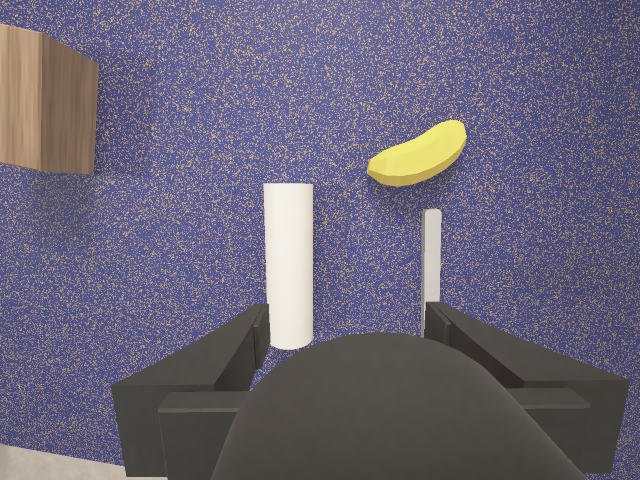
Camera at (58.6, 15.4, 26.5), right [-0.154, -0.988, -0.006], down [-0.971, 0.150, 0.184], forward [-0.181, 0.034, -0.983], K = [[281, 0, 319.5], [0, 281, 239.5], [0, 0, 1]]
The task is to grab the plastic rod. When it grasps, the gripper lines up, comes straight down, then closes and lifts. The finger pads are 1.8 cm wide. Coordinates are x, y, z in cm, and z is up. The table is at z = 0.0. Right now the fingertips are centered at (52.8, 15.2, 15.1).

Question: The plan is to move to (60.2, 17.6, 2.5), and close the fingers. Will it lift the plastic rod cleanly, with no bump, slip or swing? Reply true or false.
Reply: false

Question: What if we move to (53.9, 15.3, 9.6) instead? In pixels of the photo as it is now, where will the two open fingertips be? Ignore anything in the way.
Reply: (282, 264) and (390, 263)

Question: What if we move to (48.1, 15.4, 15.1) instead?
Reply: (285, 415) and (429, 413)

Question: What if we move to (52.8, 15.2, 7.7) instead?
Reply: (289, 271) and (385, 270)

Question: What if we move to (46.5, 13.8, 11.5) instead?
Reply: (324, 386) and (435, 385)
